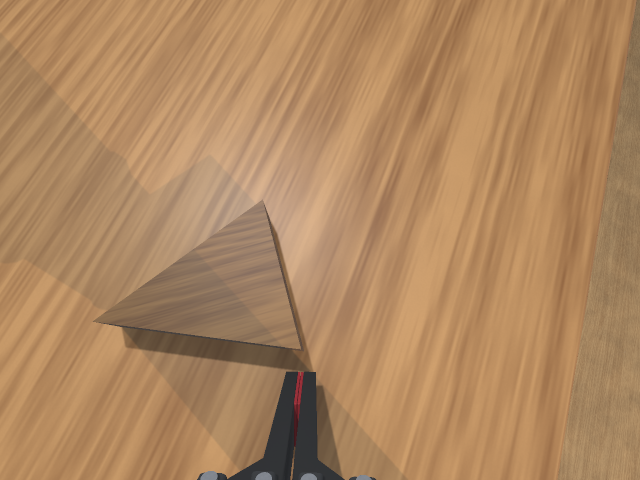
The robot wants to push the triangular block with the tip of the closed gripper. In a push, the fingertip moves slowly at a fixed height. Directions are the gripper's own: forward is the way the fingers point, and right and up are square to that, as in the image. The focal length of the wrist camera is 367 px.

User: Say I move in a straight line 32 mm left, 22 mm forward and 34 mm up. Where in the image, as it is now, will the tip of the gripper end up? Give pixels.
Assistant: [235, 296]

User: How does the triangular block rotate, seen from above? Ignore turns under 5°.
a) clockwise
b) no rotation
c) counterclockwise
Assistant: c
